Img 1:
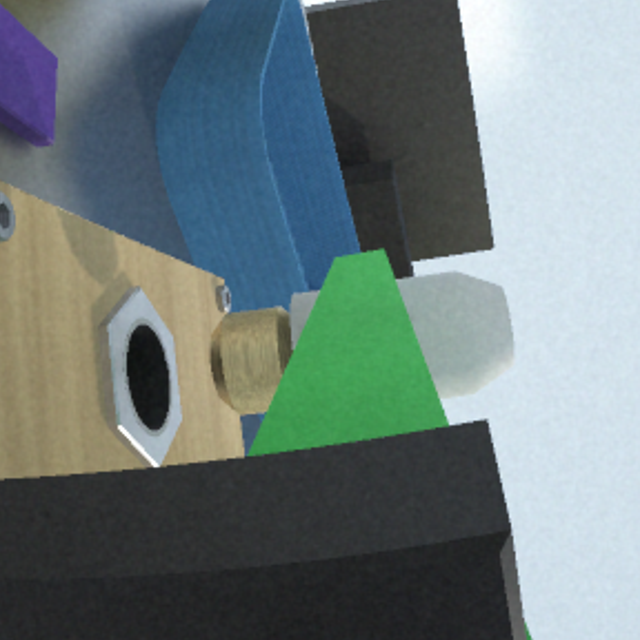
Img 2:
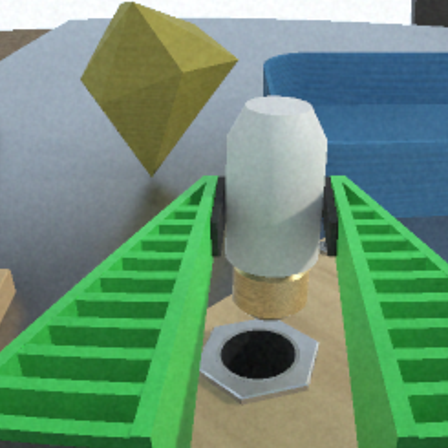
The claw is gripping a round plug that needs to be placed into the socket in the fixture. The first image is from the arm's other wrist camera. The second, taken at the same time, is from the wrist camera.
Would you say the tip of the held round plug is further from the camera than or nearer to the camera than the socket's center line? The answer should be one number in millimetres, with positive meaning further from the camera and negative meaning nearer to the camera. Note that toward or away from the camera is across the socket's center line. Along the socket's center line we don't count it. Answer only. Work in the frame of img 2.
4.2
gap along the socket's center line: 10.7 mm
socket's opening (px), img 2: (258, 353)

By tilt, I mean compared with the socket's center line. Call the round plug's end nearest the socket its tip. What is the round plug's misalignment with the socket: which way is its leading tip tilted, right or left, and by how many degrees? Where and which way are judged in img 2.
Left, 2 degrees

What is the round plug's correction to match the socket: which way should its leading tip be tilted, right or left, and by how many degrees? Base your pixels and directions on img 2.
Right, 2 degrees
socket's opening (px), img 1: (149, 377)
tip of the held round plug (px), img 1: (219, 365)

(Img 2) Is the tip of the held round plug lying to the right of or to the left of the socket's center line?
right

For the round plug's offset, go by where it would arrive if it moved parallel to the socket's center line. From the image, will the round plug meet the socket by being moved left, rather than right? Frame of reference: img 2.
Yes
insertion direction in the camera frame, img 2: [0.00, 0.88, 0.48]

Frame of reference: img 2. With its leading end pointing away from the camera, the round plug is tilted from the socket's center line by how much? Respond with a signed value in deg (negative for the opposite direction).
-3

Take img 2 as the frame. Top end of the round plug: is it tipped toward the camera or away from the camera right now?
away
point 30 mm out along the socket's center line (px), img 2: (256, 244)
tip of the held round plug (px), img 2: (269, 306)
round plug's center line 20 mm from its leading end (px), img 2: (273, 228)
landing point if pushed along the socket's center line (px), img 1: (160, 372)
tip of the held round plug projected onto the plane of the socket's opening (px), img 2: (269, 342)
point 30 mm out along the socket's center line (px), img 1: (329, 356)
